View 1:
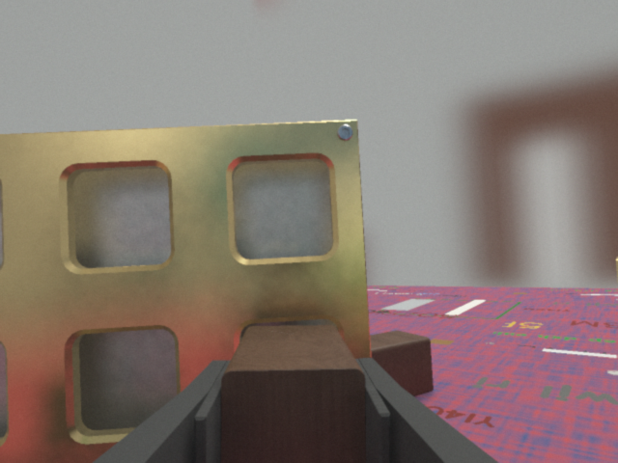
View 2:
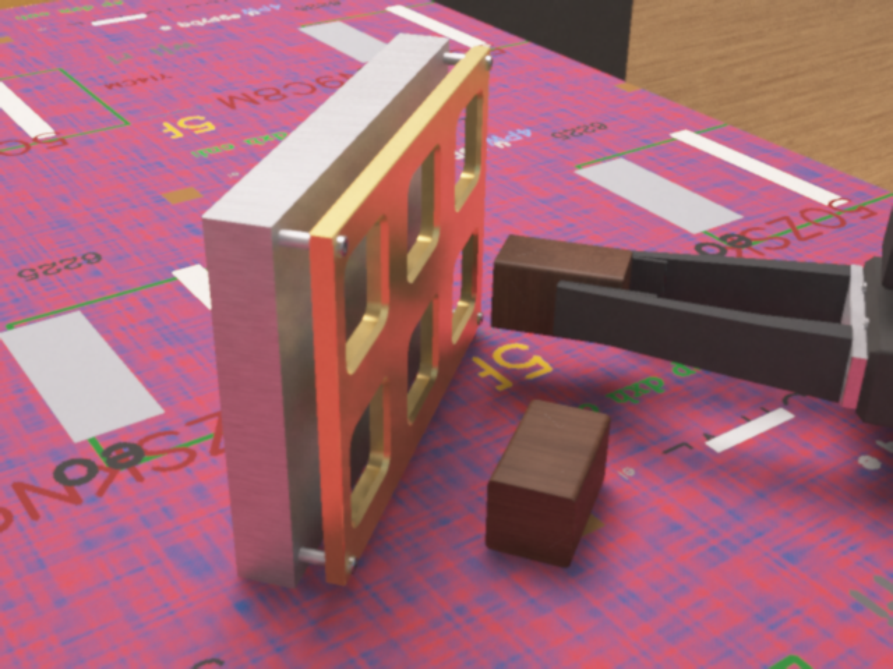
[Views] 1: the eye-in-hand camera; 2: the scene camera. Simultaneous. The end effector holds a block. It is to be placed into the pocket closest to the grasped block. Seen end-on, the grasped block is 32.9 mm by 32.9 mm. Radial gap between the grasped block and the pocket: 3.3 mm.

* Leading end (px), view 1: (291, 372)
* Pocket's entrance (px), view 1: (291, 372)
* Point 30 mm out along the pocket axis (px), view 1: (291, 400)
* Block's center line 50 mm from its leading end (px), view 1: (293, 432)
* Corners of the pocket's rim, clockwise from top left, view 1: (238, 325), (338, 319), (344, 420), (243, 427)
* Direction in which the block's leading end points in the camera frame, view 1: [-0.05, 0.04, 1.00]
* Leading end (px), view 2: (500, 280)
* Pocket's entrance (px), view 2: (465, 285)
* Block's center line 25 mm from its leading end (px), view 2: (555, 288)
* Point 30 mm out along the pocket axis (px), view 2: (531, 294)
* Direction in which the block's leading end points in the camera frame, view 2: [-0.96, -0.15, 0.23]
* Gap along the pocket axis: 16 mm
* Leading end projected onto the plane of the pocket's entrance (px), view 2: (466, 275)
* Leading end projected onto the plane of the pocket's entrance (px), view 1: (291, 360)

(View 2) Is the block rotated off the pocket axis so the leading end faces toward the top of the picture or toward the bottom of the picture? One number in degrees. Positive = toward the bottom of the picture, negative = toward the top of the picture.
0

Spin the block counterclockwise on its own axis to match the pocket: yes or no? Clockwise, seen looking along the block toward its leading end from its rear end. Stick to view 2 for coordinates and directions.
Yes

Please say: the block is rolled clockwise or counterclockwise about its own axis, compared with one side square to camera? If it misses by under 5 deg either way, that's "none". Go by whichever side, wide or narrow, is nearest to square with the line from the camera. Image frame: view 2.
Counterclockwise

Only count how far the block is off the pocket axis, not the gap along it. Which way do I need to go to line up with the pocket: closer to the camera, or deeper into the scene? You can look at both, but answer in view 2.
Deeper into the scene.

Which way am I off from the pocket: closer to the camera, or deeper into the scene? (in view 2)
Closer to the camera.
